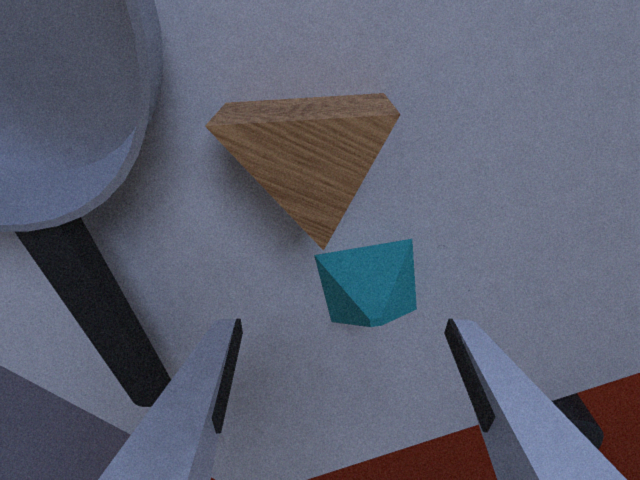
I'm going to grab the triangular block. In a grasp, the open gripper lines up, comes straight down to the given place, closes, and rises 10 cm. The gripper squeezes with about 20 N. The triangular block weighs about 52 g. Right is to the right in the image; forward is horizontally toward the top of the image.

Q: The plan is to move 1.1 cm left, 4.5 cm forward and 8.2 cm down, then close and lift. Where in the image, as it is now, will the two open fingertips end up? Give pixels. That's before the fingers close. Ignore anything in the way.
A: [237, 111] and [383, 112]

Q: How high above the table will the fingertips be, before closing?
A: 1.5 cm

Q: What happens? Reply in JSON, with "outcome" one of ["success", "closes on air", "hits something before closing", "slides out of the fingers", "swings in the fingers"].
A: {"outcome": "hits something before closing"}

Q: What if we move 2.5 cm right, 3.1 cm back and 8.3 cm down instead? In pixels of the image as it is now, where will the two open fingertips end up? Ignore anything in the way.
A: [319, 250] and [434, 251]

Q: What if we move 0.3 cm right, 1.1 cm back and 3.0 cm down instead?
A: [265, 288] and [424, 289]

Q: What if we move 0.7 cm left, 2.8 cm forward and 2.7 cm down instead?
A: [224, 205] and [416, 207]

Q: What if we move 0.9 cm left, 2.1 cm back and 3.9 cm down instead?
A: [242, 292] and [388, 292]

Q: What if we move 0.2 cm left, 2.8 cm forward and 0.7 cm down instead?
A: [227, 239] and [450, 240]

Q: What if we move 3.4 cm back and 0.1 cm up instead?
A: [252, 393] and [428, 392]

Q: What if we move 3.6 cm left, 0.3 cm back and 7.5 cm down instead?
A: [196, 214] and [326, 215]
